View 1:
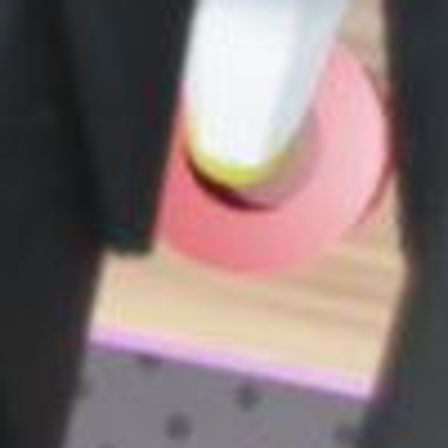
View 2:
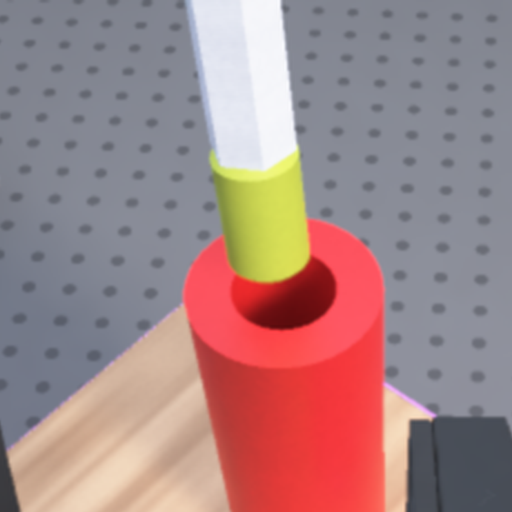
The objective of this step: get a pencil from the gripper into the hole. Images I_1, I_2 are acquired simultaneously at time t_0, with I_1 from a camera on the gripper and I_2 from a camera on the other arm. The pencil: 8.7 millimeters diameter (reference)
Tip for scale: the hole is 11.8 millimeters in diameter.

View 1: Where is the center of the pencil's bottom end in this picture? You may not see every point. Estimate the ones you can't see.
[239, 131]
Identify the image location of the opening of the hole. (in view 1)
[253, 142]
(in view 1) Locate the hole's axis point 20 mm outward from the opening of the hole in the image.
[231, 141]
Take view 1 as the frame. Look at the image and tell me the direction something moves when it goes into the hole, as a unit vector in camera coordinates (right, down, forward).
[-0.08, 0.13, 0.99]
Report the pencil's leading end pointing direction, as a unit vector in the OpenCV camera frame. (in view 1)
[-0.18, 0.22, 0.96]
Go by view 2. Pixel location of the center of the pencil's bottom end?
[269, 262]
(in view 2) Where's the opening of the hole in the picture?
[283, 289]
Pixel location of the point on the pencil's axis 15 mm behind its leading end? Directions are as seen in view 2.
[252, 139]
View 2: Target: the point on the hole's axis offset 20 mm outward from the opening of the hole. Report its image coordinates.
[268, 147]
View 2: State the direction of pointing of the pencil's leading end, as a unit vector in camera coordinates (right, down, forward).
[0.04, 0.62, 0.78]
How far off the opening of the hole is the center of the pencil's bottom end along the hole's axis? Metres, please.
0.005 m
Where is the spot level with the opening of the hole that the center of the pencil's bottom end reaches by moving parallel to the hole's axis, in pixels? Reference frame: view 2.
[273, 291]
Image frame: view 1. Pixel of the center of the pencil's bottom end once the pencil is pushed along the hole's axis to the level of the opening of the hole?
[244, 132]
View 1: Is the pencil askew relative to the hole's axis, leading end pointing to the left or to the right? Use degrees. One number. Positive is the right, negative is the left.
-6
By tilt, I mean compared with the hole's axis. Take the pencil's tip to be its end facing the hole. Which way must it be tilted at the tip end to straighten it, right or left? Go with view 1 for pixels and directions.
right
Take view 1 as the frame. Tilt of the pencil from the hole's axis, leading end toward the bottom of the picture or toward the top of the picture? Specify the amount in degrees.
5° down
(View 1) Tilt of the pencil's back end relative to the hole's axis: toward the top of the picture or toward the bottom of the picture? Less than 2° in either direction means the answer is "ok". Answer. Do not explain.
Up
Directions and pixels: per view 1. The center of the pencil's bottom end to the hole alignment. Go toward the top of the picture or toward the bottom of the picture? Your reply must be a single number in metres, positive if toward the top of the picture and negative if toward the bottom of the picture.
-0.001
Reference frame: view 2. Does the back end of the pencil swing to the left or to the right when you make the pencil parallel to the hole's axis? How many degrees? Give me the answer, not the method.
1° right
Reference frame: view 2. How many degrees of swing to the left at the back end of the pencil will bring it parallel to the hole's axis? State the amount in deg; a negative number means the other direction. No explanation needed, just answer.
-1
